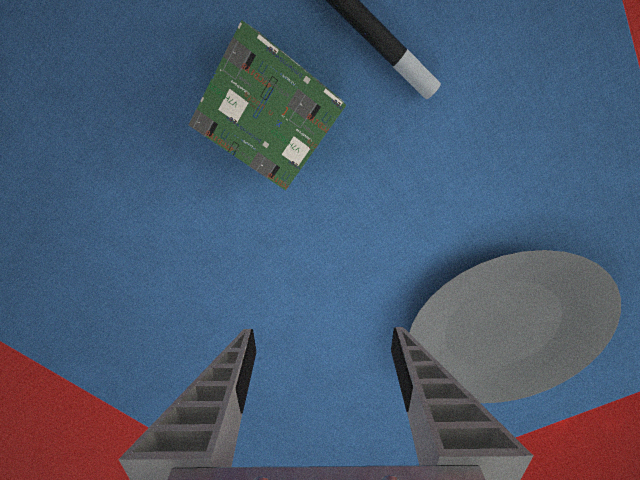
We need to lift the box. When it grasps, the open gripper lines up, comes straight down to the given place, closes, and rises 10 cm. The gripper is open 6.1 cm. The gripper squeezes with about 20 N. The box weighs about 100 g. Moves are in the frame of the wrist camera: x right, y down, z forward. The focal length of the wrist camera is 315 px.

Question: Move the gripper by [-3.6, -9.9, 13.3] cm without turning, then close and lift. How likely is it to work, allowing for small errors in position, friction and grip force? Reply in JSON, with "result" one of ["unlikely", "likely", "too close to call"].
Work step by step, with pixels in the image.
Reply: Open fingertips: [245, 177] and [315, 176]
Their height above the table: 3.9 cm
Way in: clear.
The fingers overlap it by 1.8 cm from their tips.
They meet a corner or a slope.
That's too steep for friction to hold.
Answer: {"result": "unlikely"}
